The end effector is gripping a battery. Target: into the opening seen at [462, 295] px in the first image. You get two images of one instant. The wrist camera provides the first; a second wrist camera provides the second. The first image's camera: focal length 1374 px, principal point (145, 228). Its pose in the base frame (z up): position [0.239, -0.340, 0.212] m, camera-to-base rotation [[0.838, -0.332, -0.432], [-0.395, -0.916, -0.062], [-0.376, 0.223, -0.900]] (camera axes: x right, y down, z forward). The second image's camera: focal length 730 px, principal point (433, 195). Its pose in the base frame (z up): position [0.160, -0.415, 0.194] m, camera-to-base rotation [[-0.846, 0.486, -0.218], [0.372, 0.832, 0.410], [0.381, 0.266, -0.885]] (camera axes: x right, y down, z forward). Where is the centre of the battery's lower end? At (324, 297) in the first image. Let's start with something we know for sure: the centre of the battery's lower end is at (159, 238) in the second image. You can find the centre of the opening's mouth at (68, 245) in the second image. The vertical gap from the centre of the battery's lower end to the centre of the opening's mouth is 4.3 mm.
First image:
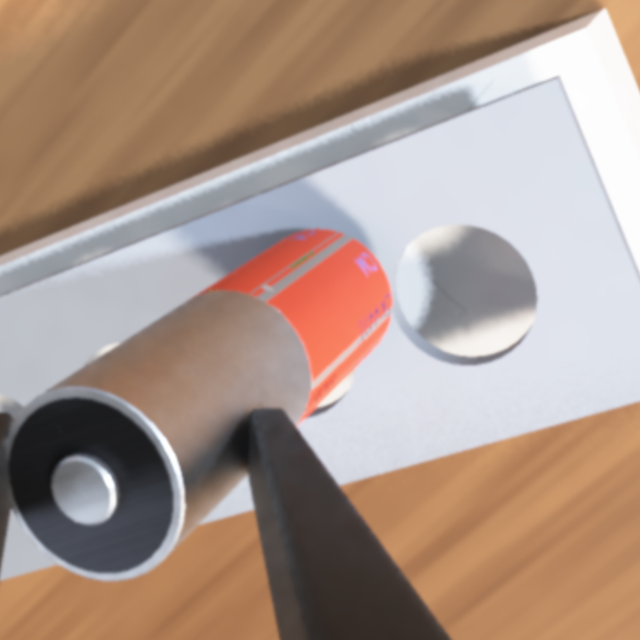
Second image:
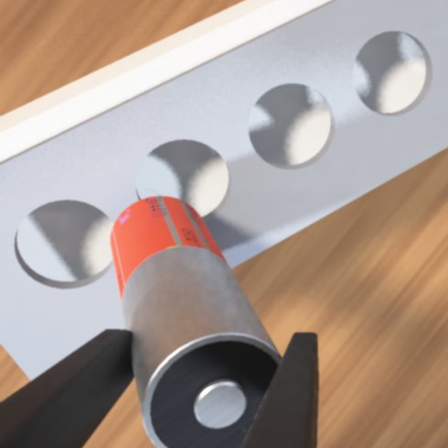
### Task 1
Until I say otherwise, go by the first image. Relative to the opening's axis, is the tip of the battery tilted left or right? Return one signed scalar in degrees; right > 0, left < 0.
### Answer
+4
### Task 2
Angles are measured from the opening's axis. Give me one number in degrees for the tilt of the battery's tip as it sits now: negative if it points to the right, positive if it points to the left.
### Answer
-4°
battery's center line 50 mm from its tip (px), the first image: (160, 428)
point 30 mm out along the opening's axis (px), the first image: (415, 370)
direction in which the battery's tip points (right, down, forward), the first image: [0.43, -0.21, 0.87]
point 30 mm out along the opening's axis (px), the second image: (56, 305)
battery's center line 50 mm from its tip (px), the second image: (200, 348)
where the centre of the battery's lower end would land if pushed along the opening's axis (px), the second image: (158, 232)
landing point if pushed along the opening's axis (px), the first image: (332, 288)
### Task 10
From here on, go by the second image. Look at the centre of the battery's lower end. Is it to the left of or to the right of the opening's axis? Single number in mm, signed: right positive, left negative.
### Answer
+16.7
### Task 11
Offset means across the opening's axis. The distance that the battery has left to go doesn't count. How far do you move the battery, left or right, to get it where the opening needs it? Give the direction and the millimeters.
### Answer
16.7 mm left
